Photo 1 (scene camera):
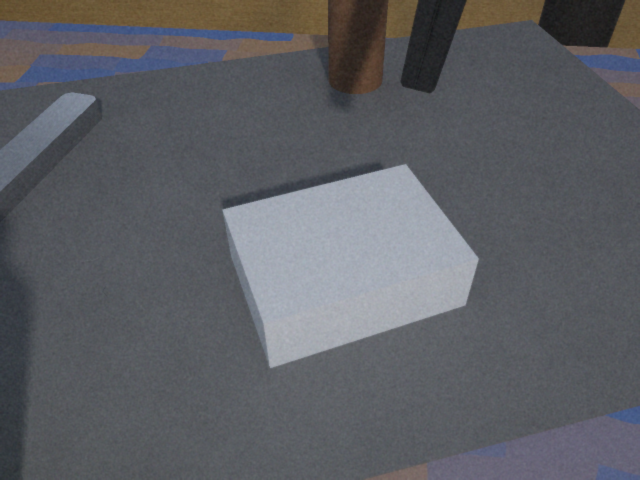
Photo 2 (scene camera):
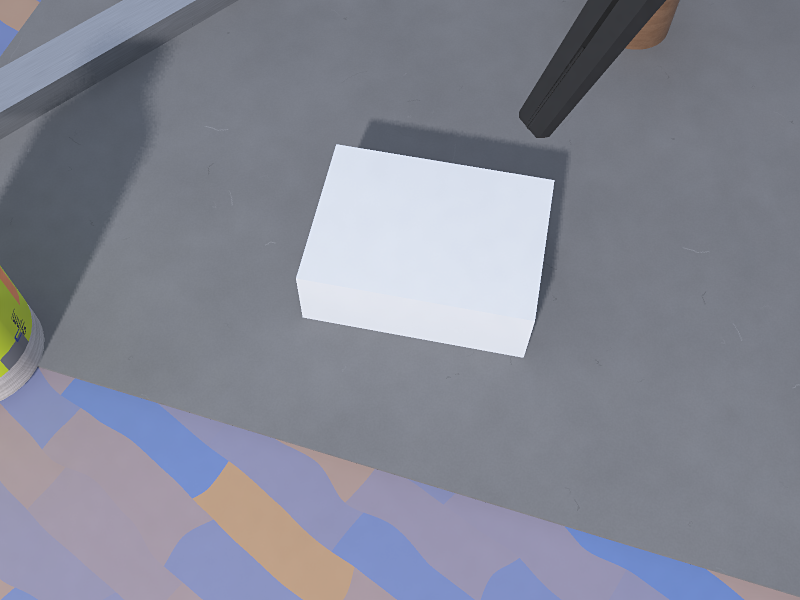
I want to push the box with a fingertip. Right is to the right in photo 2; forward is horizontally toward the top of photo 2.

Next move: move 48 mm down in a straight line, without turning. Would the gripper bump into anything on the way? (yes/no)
no
